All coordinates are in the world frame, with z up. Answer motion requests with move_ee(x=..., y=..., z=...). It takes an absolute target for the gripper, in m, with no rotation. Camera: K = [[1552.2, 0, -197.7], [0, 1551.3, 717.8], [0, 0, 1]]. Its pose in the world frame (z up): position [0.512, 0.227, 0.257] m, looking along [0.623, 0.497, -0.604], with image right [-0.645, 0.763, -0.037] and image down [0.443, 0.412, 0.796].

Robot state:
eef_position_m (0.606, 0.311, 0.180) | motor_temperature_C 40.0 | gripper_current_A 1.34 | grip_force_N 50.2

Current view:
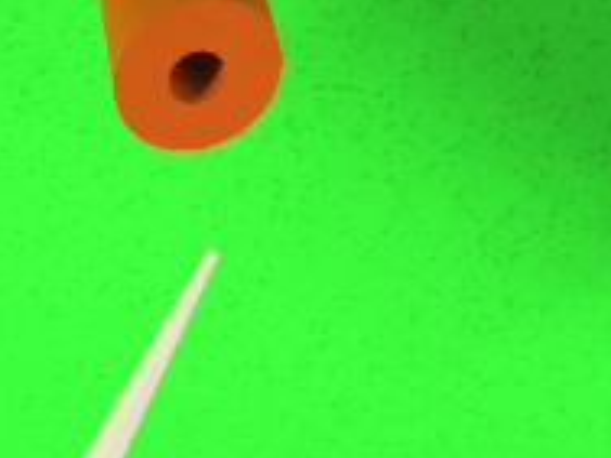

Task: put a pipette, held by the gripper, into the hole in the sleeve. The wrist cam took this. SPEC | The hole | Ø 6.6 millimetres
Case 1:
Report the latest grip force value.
50.2 N

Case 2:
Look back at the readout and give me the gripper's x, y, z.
(0.606, 0.311, 0.180)
